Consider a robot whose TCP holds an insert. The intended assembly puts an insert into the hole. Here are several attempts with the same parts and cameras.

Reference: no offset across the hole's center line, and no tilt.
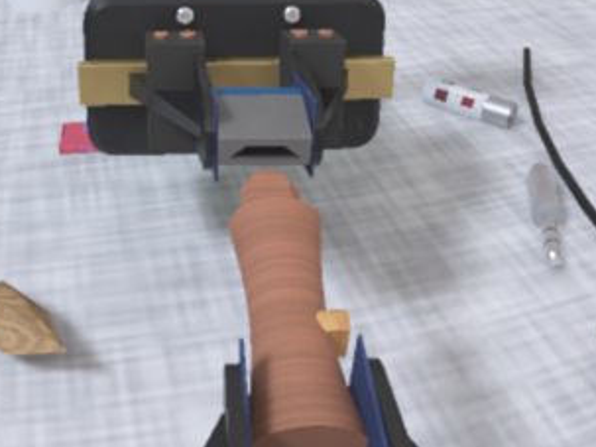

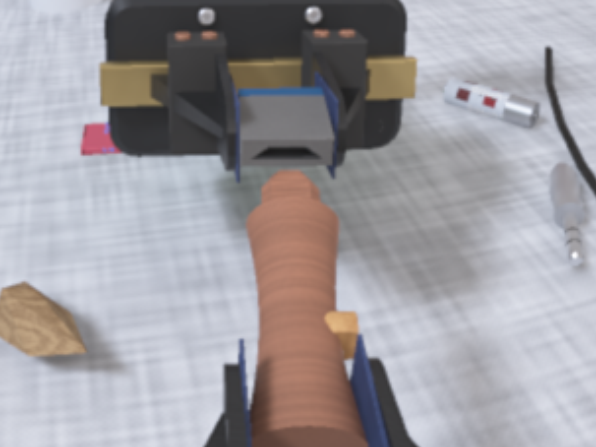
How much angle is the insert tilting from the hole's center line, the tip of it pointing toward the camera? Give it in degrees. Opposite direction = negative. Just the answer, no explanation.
0
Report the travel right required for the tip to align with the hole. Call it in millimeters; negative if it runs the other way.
0
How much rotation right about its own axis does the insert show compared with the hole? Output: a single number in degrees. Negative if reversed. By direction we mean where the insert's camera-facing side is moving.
1

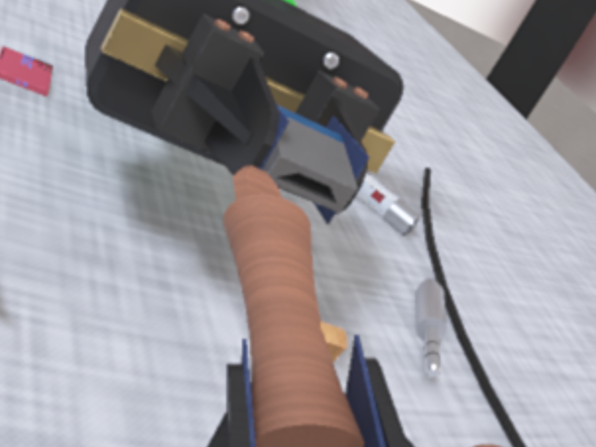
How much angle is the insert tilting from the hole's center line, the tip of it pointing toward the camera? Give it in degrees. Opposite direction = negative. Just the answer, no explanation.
1
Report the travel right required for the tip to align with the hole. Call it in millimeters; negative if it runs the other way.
12
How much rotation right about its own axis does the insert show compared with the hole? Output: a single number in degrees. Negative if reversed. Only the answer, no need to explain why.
1

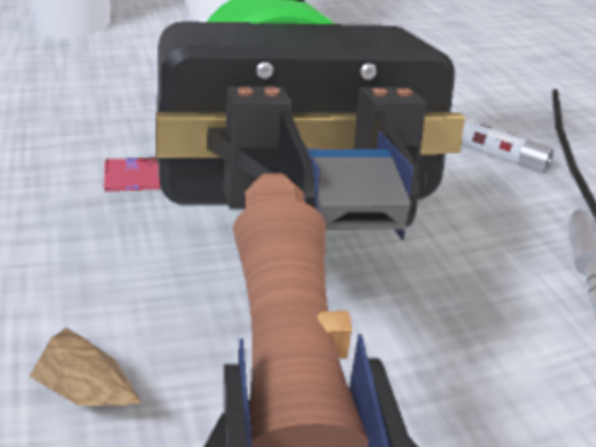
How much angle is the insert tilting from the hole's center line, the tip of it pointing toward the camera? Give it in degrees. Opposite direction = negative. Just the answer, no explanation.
0
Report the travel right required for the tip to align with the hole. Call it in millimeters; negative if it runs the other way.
19
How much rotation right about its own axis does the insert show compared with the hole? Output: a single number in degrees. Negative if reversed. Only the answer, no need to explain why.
-2

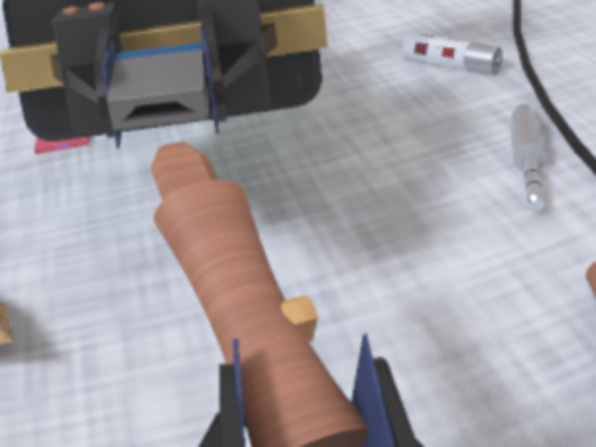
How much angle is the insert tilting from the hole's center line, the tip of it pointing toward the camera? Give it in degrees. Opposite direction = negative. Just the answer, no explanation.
8
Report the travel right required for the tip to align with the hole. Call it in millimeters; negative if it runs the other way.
-4
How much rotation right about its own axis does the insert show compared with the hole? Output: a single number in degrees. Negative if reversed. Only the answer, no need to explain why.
8

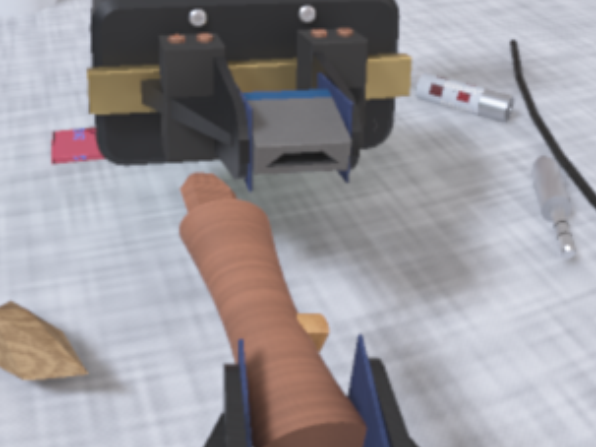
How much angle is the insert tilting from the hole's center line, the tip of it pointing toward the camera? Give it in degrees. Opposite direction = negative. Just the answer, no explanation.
2
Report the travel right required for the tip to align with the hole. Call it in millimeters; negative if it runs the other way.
23
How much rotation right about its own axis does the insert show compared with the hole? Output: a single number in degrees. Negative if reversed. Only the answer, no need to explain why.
15

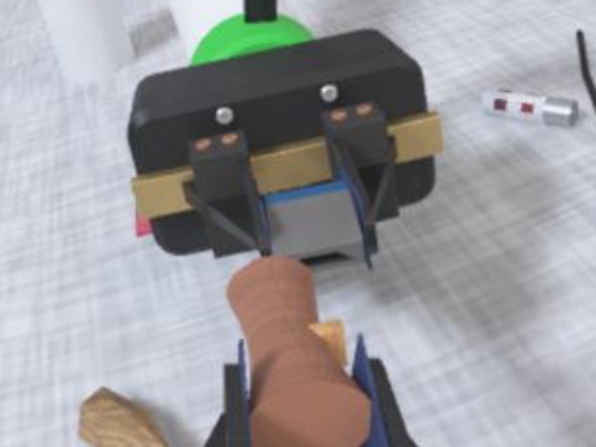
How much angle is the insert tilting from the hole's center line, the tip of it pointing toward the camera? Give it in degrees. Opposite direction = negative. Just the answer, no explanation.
-21
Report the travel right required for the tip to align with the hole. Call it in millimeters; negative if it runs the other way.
14
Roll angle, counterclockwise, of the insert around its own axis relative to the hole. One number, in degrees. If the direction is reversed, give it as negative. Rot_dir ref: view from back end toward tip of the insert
-4
